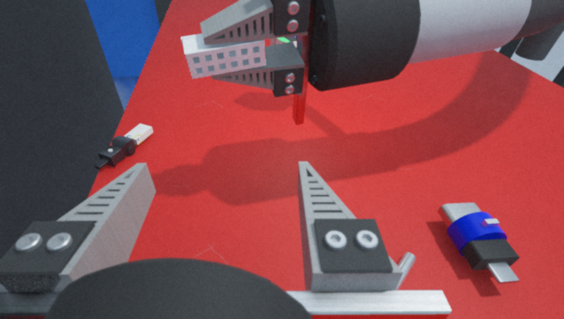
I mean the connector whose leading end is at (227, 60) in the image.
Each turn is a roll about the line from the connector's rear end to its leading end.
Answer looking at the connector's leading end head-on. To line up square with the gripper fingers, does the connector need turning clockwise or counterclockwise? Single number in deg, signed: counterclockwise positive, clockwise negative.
-1.7
